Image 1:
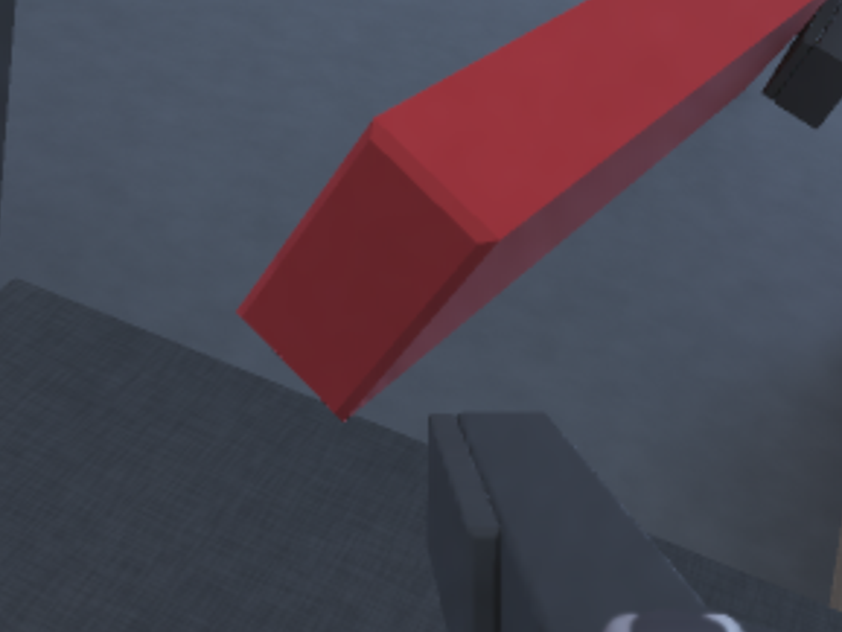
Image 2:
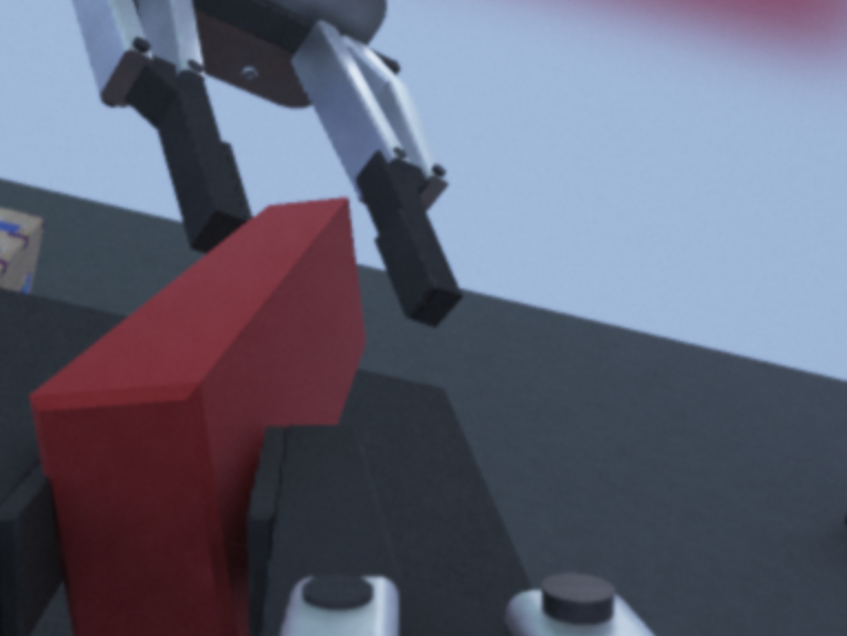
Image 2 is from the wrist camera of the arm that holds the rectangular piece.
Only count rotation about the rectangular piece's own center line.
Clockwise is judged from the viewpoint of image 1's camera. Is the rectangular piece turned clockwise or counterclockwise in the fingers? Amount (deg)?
Clockwise, 7°
